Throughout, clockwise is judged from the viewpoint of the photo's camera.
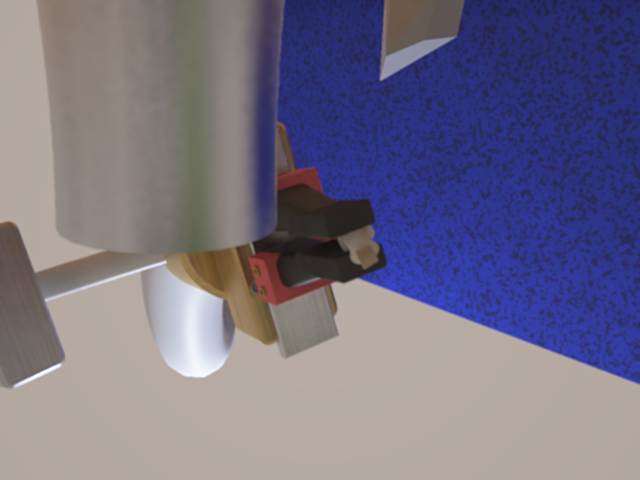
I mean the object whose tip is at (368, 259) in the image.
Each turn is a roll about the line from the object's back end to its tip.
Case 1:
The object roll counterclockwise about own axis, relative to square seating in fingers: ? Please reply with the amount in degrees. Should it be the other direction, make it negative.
14
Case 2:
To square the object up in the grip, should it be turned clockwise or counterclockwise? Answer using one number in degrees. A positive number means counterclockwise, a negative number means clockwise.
-14
